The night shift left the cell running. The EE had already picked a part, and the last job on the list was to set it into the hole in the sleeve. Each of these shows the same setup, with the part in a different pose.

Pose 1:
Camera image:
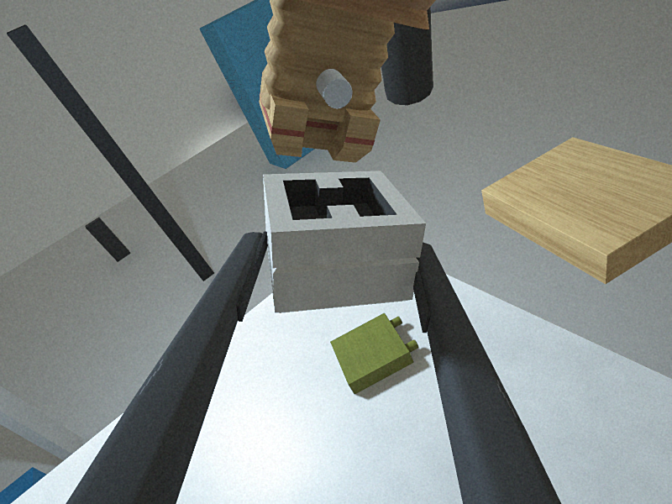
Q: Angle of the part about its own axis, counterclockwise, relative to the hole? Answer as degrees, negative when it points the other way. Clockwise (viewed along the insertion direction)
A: +3.8
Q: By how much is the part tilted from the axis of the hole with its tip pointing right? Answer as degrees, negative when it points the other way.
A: -10.1
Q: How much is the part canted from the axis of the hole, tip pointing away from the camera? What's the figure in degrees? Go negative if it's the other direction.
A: +5.2
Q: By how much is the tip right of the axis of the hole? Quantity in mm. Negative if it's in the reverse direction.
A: -7

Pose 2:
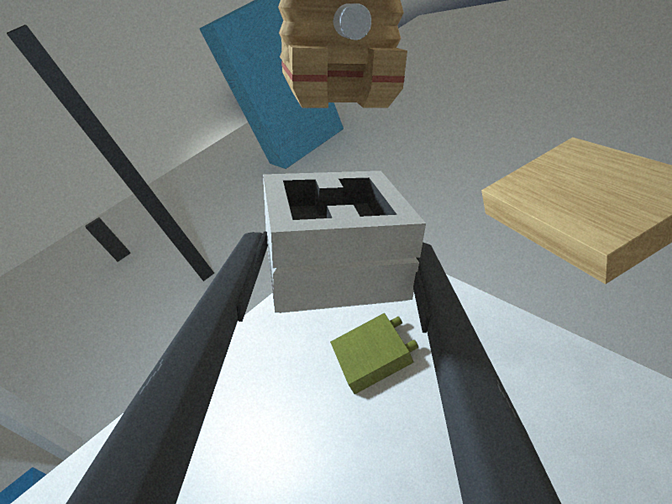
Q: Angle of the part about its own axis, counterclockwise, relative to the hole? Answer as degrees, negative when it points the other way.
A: 0.0
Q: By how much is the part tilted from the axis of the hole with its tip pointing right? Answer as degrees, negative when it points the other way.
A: +0.2
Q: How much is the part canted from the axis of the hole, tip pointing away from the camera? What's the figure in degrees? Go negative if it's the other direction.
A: +0.1
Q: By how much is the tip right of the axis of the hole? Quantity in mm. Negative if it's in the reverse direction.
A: -1

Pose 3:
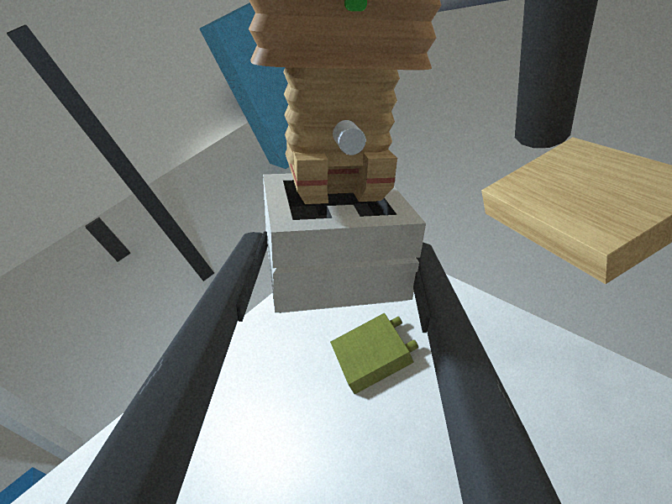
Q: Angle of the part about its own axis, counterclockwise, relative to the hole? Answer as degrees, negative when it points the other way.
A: 0.0
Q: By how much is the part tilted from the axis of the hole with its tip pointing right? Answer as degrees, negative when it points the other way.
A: 0.0
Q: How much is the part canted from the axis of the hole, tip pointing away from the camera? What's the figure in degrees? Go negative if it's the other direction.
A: 0.0
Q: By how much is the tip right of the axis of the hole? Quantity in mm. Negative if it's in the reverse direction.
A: 0

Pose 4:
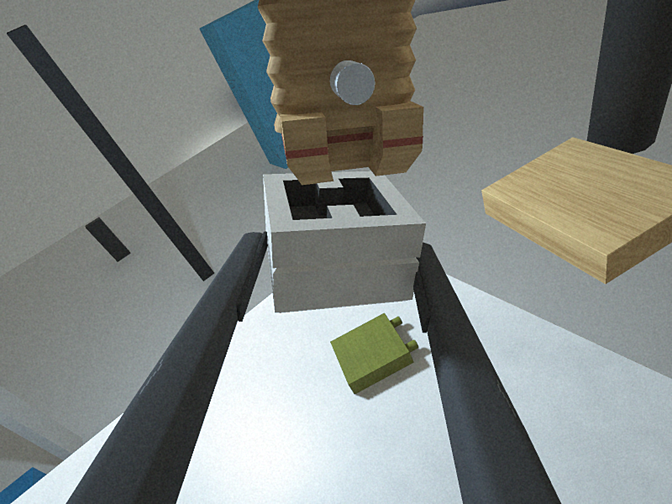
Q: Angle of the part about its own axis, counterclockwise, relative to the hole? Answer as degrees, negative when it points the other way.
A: -2.5
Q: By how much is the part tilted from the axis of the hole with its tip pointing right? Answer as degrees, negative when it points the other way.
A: +6.5
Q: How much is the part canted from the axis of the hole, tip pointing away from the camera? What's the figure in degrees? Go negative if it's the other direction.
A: -1.7
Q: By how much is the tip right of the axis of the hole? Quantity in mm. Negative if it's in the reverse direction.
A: +2

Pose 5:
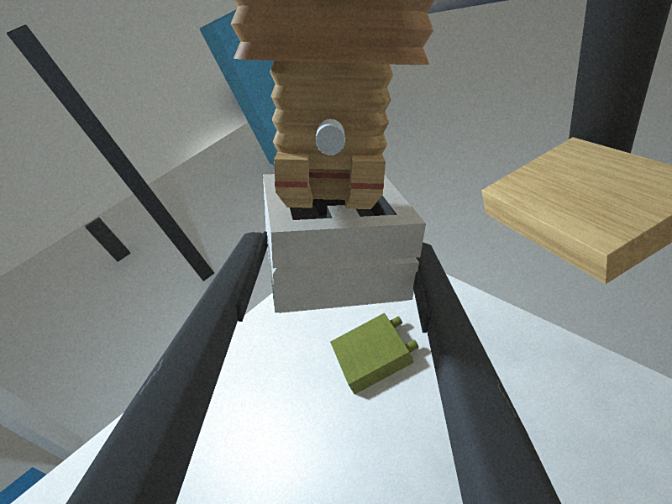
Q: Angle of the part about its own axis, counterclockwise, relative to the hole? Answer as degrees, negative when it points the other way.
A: -11.1
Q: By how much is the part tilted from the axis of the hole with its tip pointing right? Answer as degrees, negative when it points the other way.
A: +0.8
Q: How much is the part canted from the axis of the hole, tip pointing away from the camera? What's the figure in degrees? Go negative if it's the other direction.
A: -3.0
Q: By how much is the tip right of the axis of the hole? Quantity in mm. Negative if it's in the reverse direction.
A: -2

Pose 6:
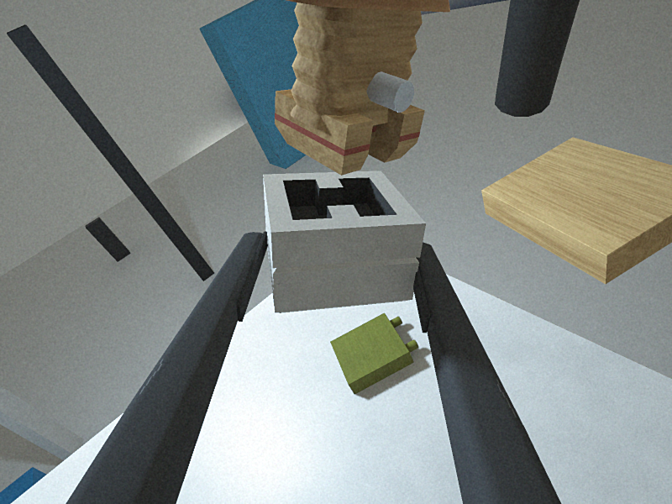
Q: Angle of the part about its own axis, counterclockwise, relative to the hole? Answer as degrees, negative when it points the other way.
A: +30.4
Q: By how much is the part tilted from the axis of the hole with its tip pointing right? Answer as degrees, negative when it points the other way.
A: -3.9
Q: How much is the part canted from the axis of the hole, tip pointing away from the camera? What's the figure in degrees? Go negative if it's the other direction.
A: +5.0
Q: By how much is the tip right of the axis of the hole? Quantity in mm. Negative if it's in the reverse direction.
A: +2

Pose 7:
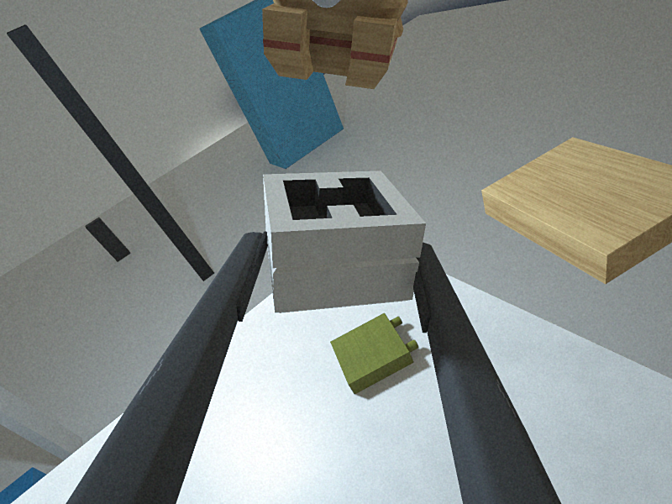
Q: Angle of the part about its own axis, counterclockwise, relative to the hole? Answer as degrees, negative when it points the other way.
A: -22.0
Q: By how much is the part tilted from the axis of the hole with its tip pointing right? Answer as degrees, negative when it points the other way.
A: -2.0
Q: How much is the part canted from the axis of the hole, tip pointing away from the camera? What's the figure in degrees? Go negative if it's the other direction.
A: +9.1
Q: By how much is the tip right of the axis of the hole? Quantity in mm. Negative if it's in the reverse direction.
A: -1

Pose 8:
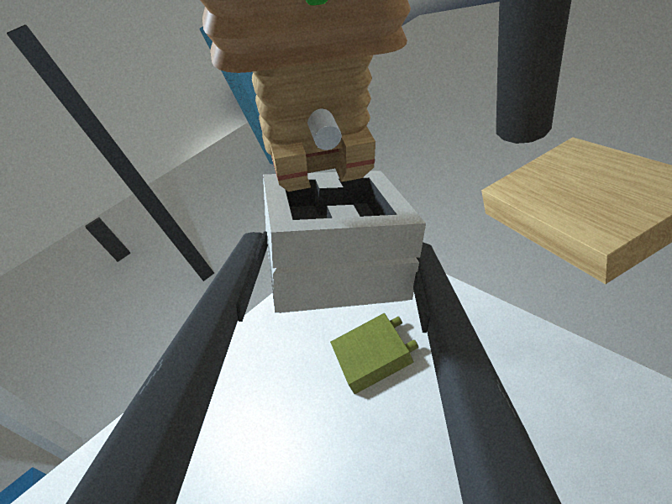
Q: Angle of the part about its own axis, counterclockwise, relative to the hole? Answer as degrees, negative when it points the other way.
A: +3.2
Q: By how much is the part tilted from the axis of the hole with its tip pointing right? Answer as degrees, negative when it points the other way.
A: +3.8
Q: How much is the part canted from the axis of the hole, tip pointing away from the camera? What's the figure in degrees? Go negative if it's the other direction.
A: +17.8
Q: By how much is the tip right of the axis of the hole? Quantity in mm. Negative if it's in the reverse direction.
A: -5
